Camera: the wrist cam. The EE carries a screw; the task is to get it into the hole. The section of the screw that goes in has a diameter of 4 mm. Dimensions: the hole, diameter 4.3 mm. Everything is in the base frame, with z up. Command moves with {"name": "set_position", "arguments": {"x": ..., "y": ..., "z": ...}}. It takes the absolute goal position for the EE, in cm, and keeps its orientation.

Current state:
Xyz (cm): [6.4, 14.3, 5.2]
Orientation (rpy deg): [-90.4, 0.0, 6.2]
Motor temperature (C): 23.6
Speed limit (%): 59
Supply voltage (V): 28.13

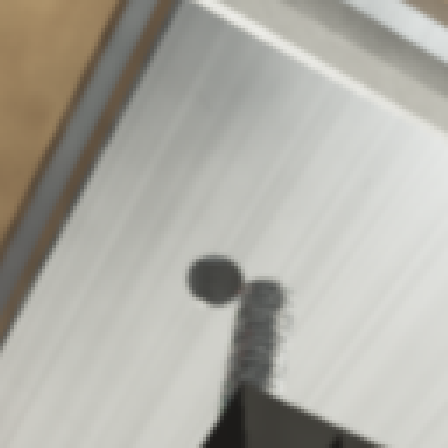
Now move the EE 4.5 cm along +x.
{"name": "set_position", "arguments": {"x": 10.9, "y": 14.3, "z": 5.2}}
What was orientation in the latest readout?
[-90.4, 0.0, 6.2]
